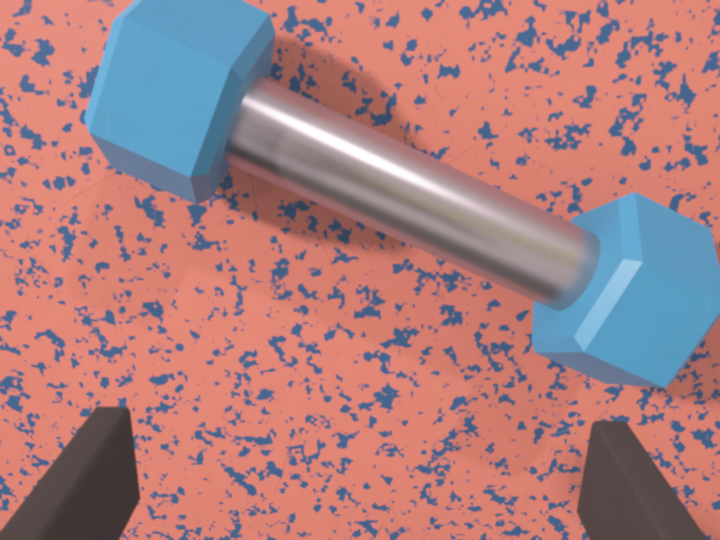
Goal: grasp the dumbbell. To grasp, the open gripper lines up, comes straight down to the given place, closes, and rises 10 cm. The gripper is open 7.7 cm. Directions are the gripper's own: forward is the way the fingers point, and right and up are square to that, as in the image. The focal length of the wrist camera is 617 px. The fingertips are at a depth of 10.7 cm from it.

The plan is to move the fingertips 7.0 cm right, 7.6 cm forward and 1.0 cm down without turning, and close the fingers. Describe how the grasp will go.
It swings in the fingers, since they grip too far from its center of mass.

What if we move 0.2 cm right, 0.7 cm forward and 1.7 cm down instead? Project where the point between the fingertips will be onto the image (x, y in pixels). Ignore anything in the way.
[369, 508]

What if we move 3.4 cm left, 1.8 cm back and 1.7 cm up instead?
[116, 428]
